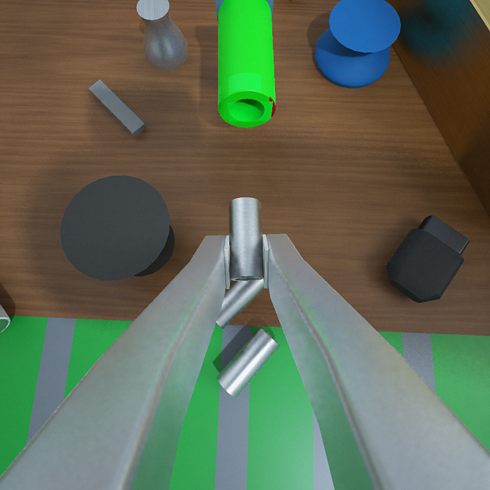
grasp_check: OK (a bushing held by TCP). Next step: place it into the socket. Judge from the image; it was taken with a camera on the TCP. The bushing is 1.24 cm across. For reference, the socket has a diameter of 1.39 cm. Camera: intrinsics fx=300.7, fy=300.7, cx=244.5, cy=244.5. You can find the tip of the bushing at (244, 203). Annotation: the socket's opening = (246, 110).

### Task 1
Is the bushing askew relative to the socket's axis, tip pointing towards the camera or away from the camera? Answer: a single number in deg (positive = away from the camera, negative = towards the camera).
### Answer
+1
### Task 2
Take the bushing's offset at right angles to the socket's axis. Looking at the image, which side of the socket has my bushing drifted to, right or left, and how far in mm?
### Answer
Left, 1.7 mm
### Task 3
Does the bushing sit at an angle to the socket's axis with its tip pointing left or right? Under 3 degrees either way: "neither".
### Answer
neither
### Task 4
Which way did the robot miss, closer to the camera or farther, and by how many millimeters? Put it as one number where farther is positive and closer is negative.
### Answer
+5.4 mm
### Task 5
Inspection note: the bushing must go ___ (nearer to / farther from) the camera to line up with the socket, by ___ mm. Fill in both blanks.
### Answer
Nearer to, 5.4 mm
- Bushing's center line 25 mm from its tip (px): (246, 267)
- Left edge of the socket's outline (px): (229, 111)
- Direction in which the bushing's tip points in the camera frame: [-0.03, -0.97, 0.22]
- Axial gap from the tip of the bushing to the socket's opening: 36.6 mm
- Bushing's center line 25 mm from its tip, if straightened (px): (245, 267)
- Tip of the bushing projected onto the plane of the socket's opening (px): (242, 119)
